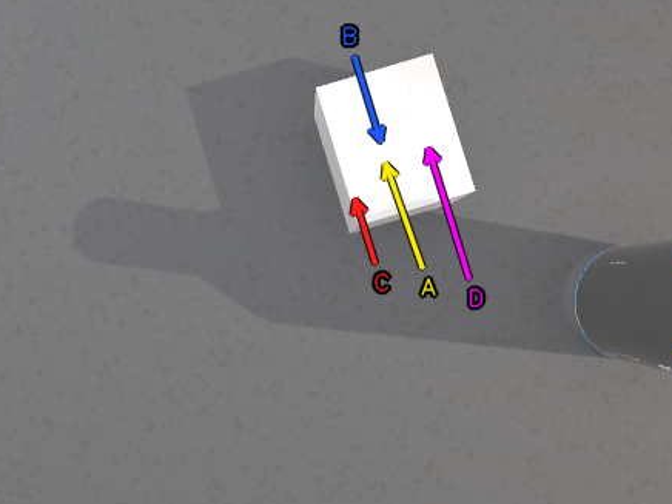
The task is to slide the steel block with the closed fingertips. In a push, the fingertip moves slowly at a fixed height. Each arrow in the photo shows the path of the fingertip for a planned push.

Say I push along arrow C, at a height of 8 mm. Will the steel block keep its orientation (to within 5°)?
No
